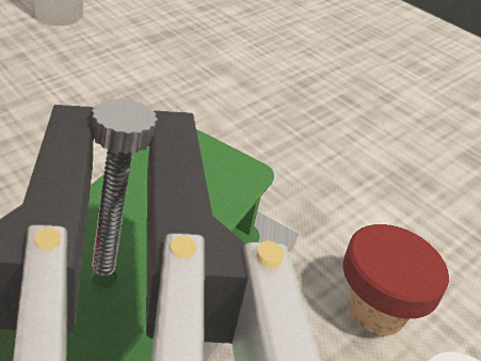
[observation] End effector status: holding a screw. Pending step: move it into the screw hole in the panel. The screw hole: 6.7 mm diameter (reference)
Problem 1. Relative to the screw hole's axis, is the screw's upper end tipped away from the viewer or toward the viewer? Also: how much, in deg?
away, 7 degrees
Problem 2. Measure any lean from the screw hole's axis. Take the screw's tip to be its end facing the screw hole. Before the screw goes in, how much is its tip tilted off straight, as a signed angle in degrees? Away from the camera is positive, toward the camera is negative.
-7°
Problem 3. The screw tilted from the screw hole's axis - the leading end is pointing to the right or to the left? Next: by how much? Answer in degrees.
left, 4 degrees
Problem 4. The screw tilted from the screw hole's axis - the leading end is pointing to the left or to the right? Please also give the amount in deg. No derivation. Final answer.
left, 4 degrees
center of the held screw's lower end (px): (103, 268)
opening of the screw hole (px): (103, 277)
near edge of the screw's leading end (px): (103, 276)
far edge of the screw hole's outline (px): (104, 266)
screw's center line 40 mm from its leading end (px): (122, 134)
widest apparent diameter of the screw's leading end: 23 px
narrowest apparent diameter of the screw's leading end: 17 px
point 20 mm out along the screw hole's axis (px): (106, 222)
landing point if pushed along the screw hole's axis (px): (102, 276)
